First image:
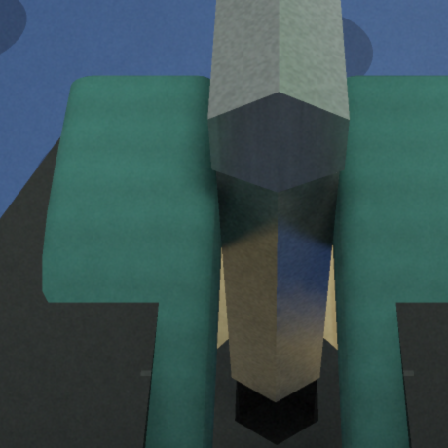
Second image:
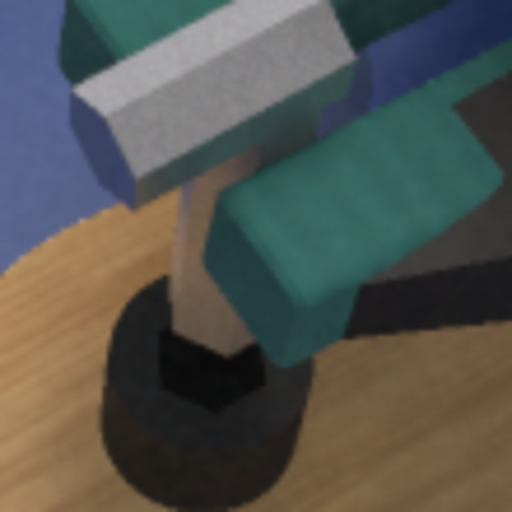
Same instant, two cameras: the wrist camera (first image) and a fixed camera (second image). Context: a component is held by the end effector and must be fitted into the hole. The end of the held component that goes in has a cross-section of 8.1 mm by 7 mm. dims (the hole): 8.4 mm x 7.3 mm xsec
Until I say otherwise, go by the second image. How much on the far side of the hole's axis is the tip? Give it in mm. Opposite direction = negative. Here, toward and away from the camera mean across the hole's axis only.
0
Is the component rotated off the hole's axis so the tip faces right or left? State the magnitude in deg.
0.6° right
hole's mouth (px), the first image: [276, 397]
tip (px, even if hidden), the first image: [275, 356]
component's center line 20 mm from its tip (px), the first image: [277, 215]
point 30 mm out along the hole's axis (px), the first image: [276, 201]
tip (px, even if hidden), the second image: [222, 305]
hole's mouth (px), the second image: [211, 358]
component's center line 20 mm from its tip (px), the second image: [246, 162]
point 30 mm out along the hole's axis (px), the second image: [250, 148]
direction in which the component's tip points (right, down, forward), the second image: [0.02, 0.44, 0.90]
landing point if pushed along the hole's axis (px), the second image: [212, 358]
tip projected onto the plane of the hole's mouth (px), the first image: [275, 398]
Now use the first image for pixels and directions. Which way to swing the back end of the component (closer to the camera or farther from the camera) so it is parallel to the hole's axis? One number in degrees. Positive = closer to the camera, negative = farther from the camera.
0.5
